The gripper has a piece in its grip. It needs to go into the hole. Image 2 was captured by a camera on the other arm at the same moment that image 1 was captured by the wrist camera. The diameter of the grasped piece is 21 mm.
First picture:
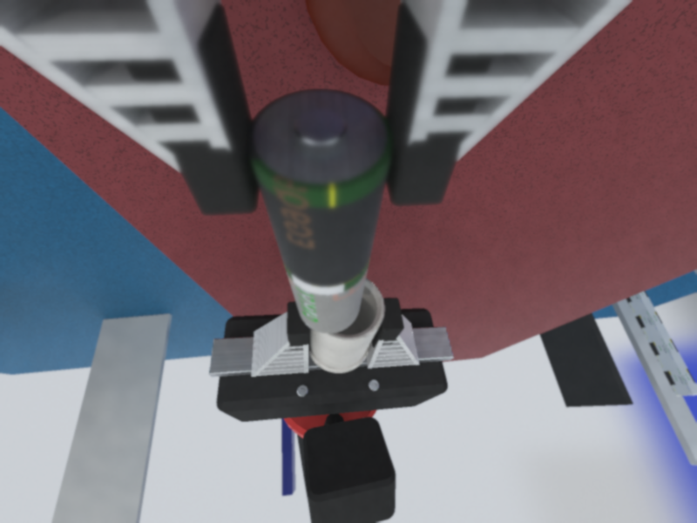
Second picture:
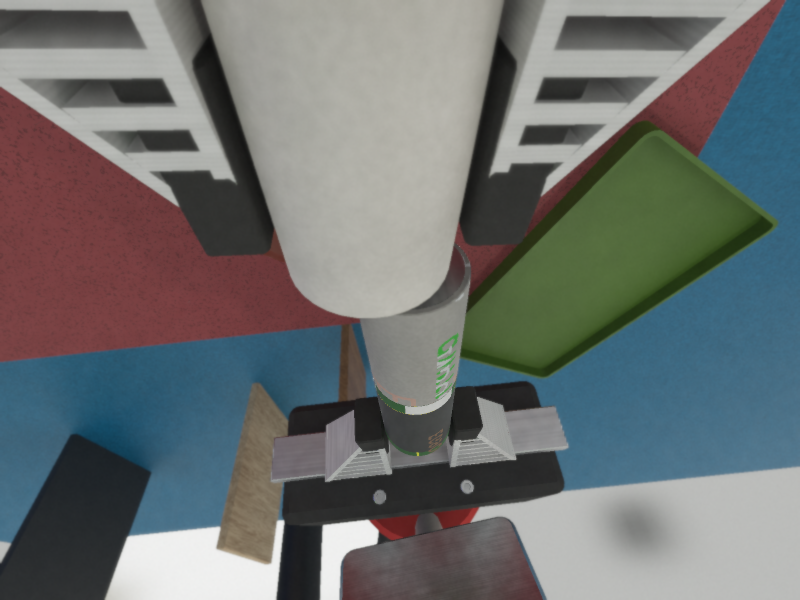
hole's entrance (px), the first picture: x=347, y=304
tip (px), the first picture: x=329, y=303
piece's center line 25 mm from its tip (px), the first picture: x=327, y=271
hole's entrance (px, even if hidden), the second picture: x=369, y=253
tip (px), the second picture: x=410, y=266
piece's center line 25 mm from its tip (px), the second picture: x=413, y=345
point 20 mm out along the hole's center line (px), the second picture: x=373, y=320
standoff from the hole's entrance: 3 mm
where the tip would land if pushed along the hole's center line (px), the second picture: x=411, y=254
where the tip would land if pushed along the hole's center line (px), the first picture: x=328, y=306
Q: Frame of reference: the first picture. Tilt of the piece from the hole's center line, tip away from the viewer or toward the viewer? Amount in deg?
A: 4.7° away
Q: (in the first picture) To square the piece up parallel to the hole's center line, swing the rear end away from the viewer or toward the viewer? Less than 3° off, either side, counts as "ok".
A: away
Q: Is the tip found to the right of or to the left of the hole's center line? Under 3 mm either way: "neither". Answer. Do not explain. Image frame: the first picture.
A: left
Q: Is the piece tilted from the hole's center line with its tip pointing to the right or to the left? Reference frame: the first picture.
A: right
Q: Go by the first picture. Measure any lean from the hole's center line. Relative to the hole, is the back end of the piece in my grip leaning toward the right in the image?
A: No
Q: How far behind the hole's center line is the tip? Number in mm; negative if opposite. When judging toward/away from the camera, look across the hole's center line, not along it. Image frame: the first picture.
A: -2
